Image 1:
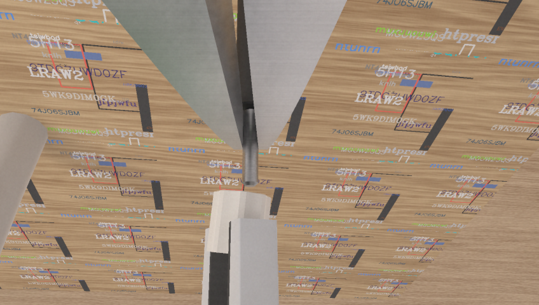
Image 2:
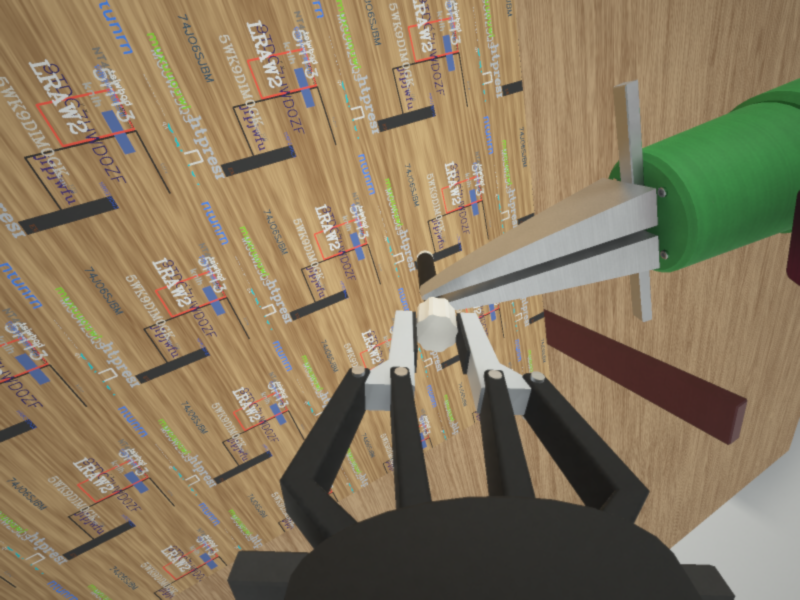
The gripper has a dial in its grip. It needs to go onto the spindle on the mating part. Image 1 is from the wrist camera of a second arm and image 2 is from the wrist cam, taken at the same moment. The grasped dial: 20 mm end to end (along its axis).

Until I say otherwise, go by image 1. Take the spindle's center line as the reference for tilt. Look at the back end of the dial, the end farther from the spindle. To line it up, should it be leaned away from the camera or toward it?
Toward it
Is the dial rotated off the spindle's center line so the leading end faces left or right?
right
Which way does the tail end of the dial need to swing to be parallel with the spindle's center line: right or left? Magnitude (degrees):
5° right
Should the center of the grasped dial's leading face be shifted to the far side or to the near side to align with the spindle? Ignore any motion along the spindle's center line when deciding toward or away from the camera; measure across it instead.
far side
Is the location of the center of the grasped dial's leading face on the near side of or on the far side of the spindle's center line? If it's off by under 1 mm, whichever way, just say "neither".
near side
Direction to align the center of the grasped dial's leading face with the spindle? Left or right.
right
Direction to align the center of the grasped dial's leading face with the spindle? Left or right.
right
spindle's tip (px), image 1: (250, 186)
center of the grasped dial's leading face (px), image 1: (242, 194)
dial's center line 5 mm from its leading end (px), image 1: (241, 208)
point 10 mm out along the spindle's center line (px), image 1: (249, 214)
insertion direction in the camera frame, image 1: [0.00, -0.96, 0.27]
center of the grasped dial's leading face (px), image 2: (435, 314)
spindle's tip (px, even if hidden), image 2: (432, 315)
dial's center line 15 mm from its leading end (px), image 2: (435, 328)
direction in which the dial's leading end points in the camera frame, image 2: [0.08, -0.40, 0.91]
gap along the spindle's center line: 3.4 mm
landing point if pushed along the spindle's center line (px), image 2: (434, 311)
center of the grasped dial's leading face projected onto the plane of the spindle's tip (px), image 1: (242, 185)
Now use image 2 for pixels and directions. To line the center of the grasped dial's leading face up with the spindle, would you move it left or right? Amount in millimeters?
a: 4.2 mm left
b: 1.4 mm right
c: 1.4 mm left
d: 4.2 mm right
c
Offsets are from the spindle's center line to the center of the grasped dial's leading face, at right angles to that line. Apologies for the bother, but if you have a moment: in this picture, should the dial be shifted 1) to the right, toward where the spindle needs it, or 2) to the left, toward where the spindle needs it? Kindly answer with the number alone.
2
